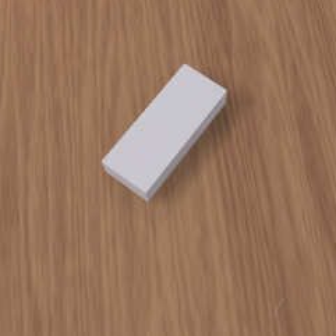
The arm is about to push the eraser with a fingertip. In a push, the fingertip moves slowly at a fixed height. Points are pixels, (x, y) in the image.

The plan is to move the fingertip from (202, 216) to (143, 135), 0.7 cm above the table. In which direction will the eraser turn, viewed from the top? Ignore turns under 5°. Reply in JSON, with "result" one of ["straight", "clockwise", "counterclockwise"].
{"result": "clockwise"}
